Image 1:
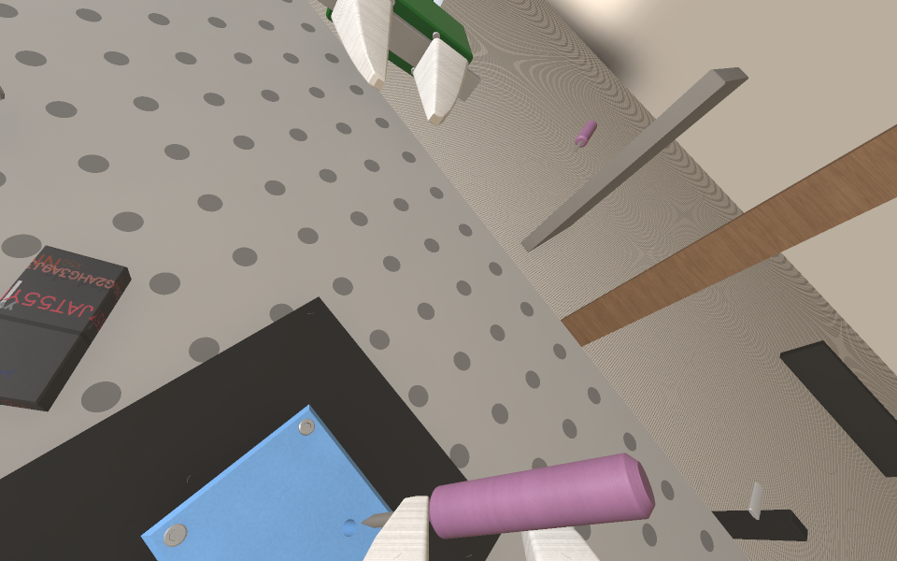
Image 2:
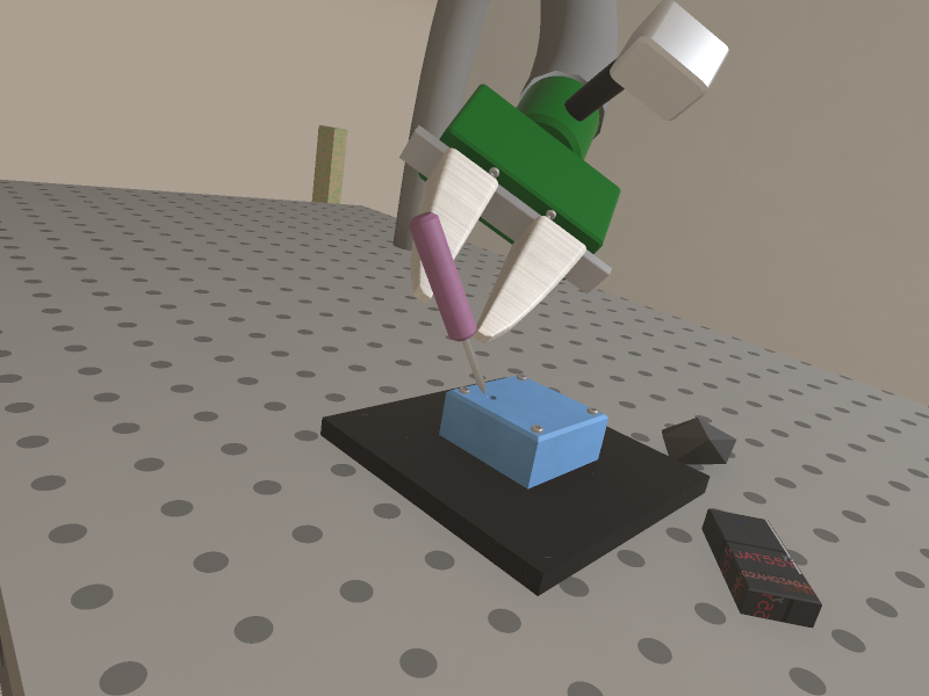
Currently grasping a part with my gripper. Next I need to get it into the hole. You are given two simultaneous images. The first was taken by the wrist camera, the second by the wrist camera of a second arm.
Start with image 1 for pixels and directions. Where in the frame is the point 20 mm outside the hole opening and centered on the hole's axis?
(370, 528)
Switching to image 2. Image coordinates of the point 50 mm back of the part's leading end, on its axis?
(448, 290)
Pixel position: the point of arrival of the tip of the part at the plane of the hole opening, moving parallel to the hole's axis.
(484, 397)
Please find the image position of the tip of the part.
(484, 394)
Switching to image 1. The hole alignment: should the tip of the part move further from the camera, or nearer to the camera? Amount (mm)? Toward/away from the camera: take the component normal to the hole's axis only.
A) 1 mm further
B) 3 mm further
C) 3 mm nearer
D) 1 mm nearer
C
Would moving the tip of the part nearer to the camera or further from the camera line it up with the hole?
Nearer
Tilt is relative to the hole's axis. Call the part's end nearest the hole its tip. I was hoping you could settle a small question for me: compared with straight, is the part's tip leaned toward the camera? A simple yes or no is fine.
Yes
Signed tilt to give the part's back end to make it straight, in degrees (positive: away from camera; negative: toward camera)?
-27°
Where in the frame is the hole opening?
(349, 527)
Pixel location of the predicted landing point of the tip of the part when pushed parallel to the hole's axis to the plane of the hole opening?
(360, 522)
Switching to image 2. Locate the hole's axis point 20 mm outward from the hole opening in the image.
(499, 355)
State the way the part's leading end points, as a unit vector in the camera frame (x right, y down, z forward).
[0.31, 0.87, 0.37]
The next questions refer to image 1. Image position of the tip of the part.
(361, 522)
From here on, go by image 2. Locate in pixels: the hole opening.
(491, 397)
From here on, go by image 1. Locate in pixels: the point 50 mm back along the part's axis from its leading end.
(507, 502)
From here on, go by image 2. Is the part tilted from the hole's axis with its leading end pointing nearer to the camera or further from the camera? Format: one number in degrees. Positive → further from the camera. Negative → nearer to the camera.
8
